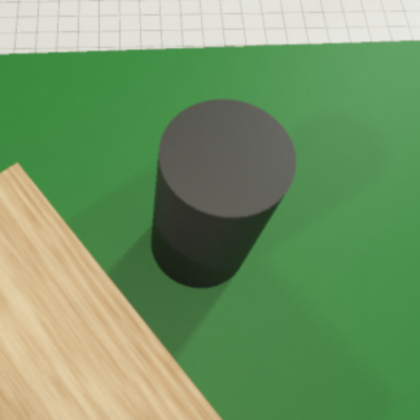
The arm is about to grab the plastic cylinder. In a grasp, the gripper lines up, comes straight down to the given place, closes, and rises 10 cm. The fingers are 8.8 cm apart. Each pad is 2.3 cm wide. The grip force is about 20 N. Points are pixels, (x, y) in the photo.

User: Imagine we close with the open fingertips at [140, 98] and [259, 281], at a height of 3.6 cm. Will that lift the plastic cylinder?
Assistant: Yes
